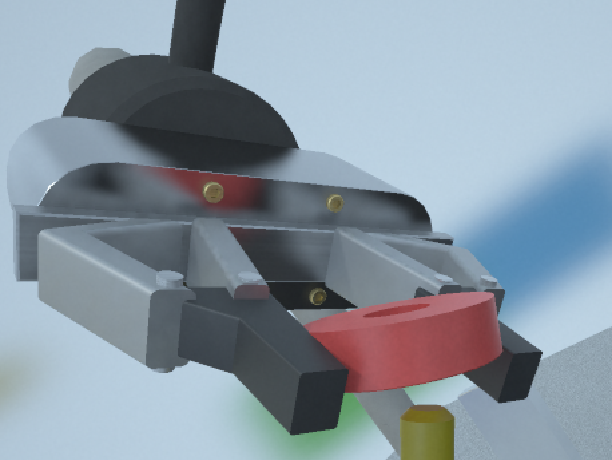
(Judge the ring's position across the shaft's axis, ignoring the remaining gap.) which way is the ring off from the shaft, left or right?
left
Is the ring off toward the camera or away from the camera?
away from the camera
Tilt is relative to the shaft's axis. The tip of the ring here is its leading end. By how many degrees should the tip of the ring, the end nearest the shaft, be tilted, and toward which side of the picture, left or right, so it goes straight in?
10° to the left
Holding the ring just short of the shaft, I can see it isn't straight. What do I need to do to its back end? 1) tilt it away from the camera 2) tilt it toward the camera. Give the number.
1
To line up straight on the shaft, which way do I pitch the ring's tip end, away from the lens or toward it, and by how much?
Toward the lens, 4°
